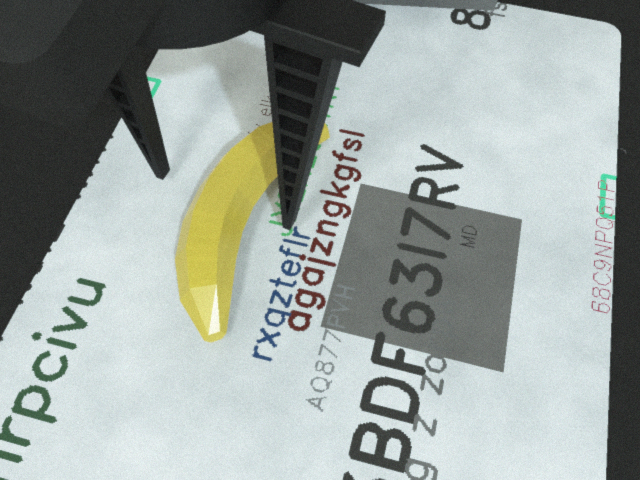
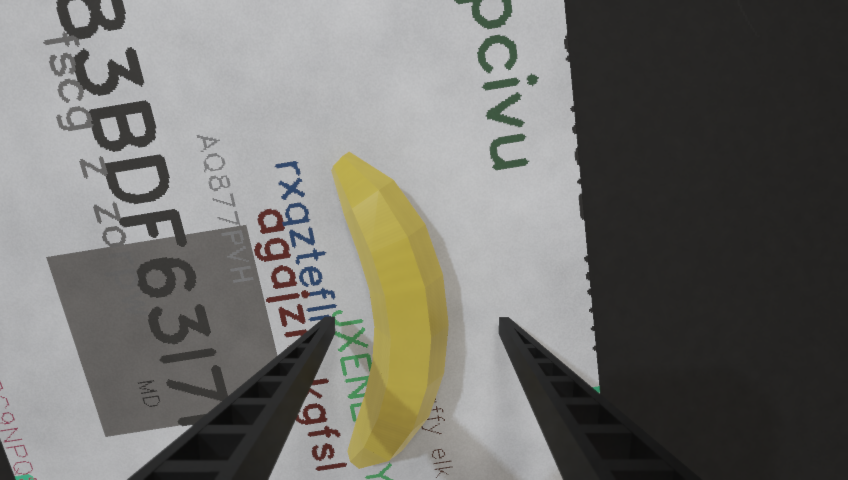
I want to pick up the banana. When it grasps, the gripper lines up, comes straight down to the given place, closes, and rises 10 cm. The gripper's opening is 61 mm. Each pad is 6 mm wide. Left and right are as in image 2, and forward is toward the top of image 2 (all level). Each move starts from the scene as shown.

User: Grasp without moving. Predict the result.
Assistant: It's held firmly, and lifts cleanly.

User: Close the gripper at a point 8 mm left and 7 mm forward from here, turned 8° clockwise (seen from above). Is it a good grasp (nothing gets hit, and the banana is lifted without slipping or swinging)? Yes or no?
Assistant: Yes

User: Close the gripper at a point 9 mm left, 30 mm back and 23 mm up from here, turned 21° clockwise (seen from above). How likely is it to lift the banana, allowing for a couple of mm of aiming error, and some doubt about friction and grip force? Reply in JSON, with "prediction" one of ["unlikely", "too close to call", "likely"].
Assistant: {"prediction": "unlikely"}

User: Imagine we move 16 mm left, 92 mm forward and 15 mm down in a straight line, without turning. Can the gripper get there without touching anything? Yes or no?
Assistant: No

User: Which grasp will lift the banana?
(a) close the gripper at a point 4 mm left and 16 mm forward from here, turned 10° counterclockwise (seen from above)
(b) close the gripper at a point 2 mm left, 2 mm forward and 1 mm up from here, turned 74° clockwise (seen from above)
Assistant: (a)

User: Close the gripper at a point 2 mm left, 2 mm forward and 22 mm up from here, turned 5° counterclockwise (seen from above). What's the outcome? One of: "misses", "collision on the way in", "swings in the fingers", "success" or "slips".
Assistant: misses

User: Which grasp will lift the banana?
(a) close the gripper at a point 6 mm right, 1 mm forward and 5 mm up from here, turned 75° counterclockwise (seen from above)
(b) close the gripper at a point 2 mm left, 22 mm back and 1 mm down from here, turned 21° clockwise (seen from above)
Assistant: (b)

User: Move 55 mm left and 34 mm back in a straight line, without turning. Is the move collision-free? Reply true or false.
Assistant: false
